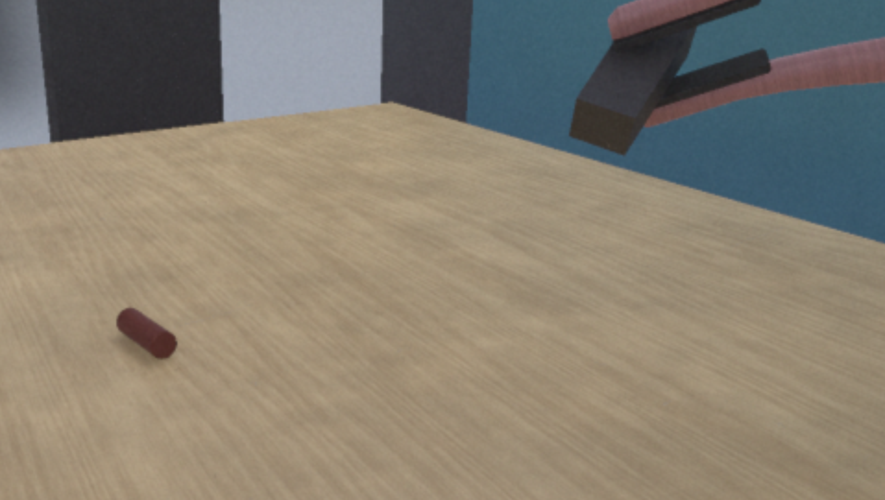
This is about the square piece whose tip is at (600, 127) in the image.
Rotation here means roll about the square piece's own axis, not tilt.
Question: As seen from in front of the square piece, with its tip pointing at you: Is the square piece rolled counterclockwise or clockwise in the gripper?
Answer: clockwise
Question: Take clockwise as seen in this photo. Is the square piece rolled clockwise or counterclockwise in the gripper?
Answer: clockwise
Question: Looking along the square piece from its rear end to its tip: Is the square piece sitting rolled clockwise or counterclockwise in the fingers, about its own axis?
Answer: counterclockwise
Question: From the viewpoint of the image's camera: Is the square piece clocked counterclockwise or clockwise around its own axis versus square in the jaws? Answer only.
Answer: clockwise
